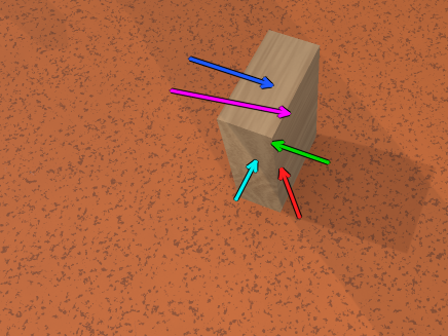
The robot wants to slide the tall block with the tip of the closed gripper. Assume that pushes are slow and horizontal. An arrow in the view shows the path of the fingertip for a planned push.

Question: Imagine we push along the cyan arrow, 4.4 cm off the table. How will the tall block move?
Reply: It slides along with almost no turn.
